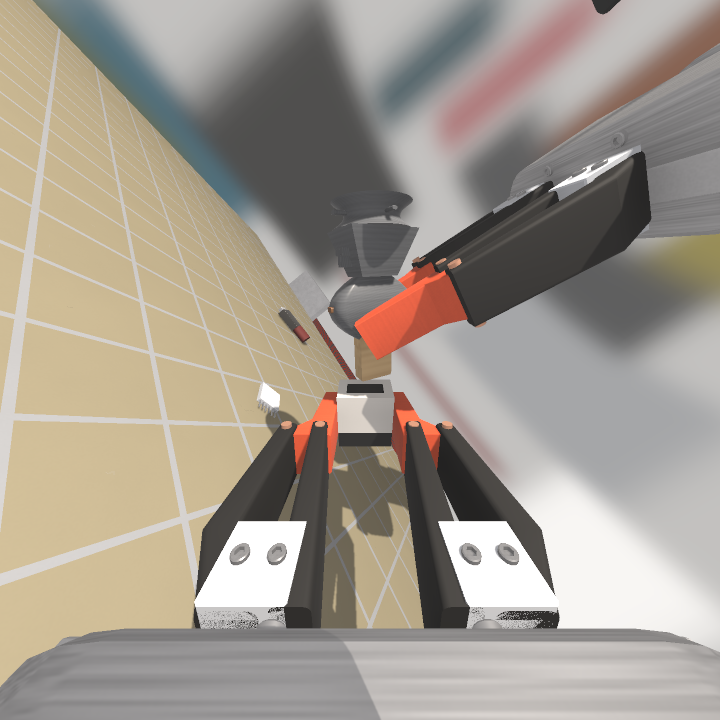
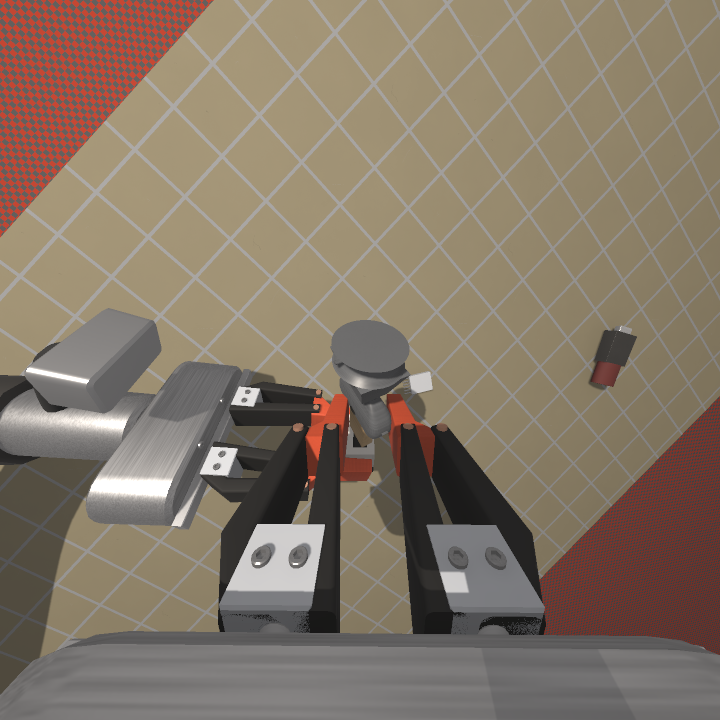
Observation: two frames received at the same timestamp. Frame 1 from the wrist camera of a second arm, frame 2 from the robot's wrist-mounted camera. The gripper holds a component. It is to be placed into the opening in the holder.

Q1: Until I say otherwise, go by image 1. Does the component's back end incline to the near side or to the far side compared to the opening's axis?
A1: far side
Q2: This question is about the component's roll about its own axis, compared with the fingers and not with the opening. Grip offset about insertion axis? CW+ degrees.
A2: -28°
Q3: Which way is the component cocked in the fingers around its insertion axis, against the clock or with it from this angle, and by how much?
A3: Against the clock, 28°
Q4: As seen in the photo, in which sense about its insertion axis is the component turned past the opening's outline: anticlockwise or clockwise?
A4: anticlockwise
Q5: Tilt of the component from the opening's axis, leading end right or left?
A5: right
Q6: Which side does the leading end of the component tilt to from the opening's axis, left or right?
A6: right
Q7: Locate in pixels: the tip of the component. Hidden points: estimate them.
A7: (373, 375)
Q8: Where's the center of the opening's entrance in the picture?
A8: (365, 388)
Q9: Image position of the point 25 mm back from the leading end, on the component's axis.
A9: (373, 333)
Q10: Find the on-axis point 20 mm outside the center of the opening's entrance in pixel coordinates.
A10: (365, 357)
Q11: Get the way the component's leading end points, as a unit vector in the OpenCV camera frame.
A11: [0.03, 0.93, 0.35]
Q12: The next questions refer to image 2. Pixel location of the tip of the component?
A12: (360, 434)
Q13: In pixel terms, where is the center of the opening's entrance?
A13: (360, 433)
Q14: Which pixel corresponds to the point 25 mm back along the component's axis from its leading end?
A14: (362, 414)
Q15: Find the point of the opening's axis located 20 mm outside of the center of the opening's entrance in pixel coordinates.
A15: (359, 419)
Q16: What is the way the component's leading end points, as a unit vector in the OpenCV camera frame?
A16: [-0.05, 0.71, 0.70]
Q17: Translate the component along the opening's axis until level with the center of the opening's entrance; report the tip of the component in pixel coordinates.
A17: (360, 439)
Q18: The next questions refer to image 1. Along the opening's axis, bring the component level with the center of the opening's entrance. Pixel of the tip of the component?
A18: (373, 387)
